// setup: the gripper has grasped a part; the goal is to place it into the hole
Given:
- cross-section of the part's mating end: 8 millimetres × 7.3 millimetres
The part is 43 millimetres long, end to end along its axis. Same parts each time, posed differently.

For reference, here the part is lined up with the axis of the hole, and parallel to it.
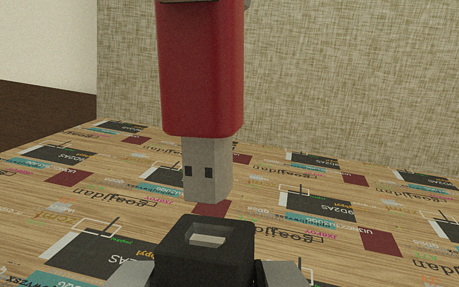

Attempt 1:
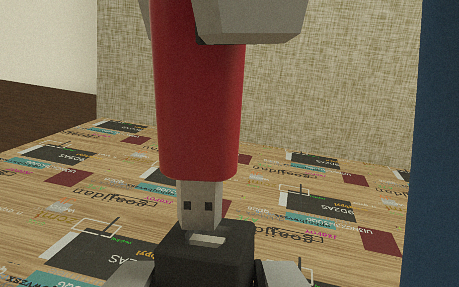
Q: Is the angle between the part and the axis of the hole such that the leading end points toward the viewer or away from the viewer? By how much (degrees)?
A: 14° away

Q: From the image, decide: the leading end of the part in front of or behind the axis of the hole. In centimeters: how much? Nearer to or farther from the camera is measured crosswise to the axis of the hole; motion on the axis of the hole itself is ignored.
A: 0.05 cm behind

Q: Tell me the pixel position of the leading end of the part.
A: [199, 217]
